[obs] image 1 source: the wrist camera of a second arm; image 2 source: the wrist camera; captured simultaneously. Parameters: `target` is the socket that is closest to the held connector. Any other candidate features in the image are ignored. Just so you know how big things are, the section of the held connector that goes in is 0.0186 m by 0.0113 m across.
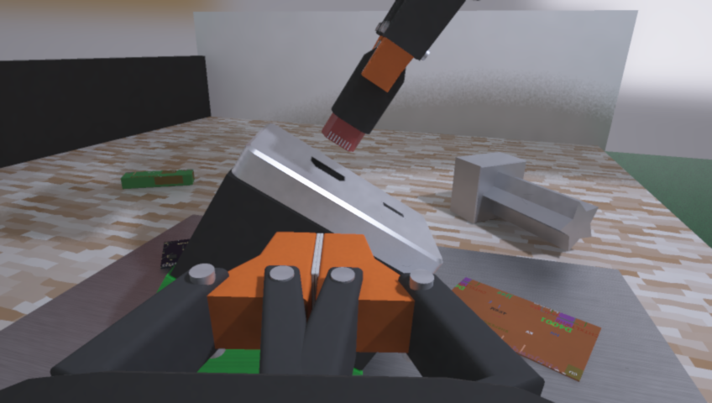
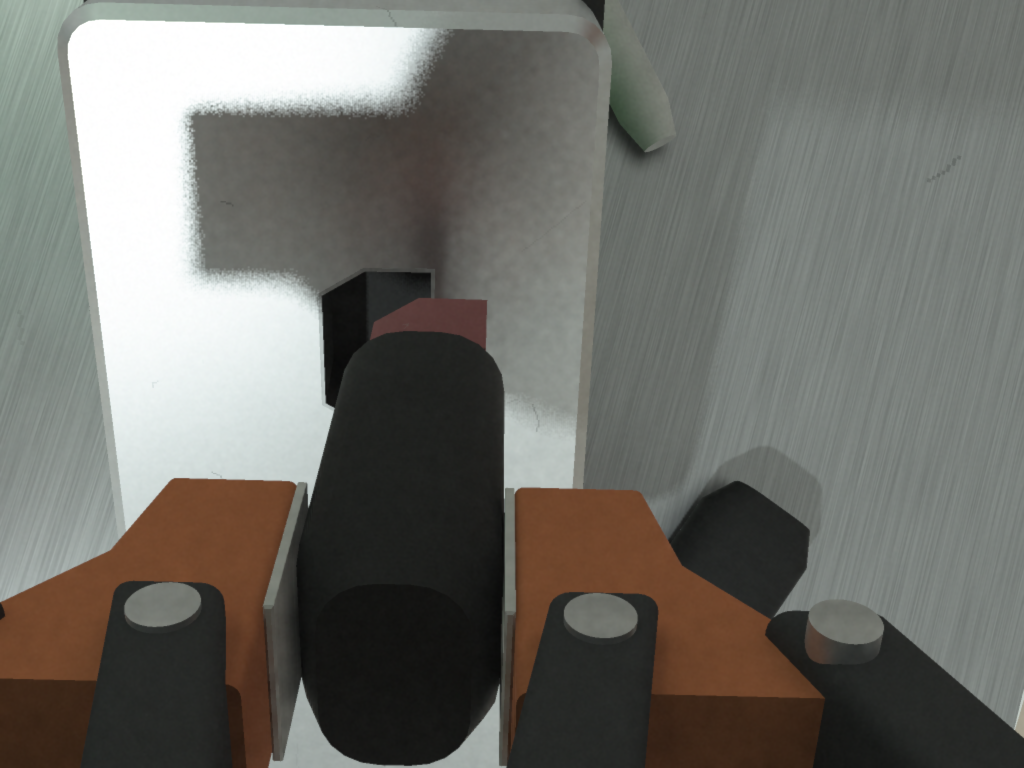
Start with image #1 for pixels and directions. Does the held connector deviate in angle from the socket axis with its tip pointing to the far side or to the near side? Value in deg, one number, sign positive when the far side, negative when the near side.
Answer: 2

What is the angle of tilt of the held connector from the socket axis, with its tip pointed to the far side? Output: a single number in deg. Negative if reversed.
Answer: 2

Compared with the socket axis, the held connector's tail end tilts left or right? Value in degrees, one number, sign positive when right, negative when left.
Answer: 0

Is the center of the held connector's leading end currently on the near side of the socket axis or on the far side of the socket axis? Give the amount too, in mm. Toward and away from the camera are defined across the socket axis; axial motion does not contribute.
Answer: 5.8 mm to the far side

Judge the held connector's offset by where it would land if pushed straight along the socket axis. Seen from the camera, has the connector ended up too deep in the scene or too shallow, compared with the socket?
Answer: Too deep

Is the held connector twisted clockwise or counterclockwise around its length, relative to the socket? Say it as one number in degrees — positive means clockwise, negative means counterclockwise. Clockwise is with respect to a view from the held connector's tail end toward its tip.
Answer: 0
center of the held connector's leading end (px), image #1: (337, 141)
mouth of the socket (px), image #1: (328, 170)
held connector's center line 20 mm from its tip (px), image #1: (359, 107)
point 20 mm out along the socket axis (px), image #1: (349, 136)
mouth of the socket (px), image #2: (377, 351)
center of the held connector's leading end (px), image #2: (430, 380)
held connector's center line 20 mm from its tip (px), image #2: (418, 480)
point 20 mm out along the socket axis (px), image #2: (367, 437)
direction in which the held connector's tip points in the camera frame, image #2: [0.00, -0.45, 0.90]
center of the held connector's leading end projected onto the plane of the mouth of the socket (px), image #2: (431, 327)
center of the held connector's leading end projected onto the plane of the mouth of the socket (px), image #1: (323, 163)
